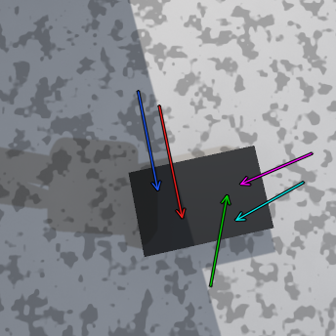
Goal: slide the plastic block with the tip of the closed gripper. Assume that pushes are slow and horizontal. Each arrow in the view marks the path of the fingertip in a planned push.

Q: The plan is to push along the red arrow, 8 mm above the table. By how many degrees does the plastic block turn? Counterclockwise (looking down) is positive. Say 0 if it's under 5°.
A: 35

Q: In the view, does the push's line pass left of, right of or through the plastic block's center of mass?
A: Left of it

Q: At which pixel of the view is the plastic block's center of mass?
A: (201, 200)

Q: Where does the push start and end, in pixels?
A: From (159, 106) to (182, 217)
